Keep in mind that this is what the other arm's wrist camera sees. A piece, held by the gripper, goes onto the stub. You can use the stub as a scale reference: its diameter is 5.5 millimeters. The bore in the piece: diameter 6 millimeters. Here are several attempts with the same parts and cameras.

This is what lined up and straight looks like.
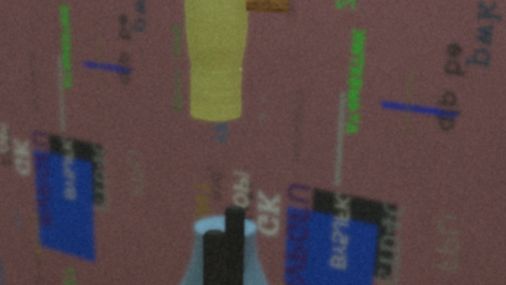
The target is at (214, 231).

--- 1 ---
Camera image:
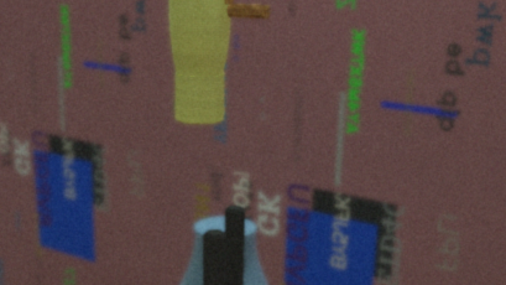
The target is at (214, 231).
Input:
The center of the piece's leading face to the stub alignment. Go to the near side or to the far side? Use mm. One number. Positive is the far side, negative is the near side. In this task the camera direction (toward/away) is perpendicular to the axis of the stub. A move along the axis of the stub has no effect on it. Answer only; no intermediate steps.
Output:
-4
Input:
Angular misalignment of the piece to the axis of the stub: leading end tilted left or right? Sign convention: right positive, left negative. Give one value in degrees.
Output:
0.0
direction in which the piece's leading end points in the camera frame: [-0.02, 0.95, 0.31]

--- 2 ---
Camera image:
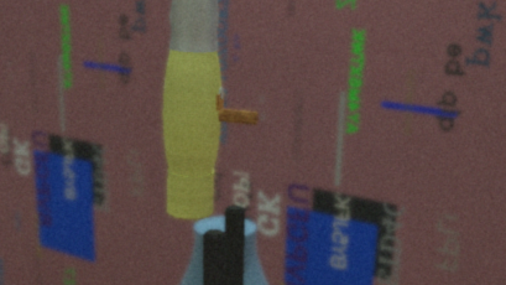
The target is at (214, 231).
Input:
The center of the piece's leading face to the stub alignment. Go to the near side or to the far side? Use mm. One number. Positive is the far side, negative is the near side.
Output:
-8
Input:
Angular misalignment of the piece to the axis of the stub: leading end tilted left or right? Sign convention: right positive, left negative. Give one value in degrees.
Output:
-1.3
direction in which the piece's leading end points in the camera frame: [-0.04, 0.95, 0.32]

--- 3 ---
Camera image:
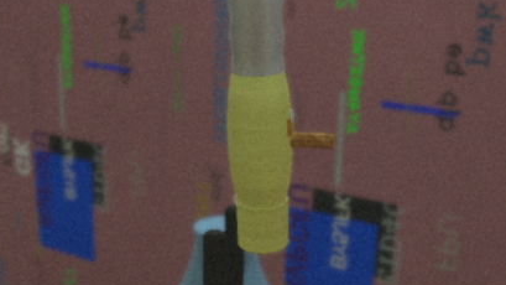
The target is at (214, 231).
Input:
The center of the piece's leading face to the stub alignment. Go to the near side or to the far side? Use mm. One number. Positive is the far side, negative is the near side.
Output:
10
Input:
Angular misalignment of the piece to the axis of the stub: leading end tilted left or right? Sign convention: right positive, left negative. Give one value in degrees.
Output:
3.4
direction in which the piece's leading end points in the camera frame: [0.04, 0.91, 0.41]

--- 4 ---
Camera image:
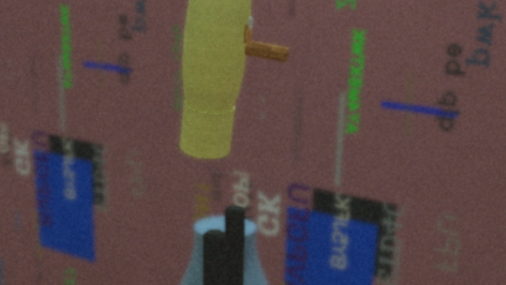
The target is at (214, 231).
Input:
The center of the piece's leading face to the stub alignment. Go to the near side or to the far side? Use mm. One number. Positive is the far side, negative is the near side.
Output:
2
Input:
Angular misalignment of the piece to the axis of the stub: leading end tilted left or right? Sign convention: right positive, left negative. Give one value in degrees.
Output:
-5.4
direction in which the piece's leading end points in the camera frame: [-0.12, 0.89, 0.43]

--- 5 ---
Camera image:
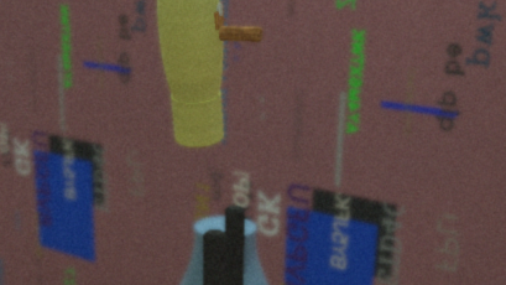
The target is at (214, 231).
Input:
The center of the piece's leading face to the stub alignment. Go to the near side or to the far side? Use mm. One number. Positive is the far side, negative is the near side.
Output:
-3
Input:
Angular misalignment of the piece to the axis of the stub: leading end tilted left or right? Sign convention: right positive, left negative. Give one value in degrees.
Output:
4.4
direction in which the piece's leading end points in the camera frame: [0.05, 0.87, 0.48]

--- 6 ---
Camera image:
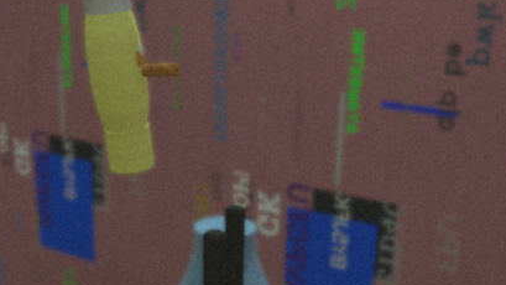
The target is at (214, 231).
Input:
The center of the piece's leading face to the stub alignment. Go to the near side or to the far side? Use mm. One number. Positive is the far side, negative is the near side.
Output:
-22
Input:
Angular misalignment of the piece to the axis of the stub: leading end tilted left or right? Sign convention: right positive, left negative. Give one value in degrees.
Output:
6.8
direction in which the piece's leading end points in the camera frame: [0.09, 0.91, 0.40]

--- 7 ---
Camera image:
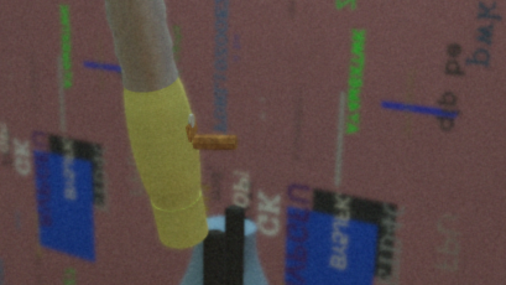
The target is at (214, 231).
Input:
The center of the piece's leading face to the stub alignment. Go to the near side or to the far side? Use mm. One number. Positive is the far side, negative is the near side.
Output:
7
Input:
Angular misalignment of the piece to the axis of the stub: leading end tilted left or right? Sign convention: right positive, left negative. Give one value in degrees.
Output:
9.2
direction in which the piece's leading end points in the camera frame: [0.12, 0.80, 0.59]
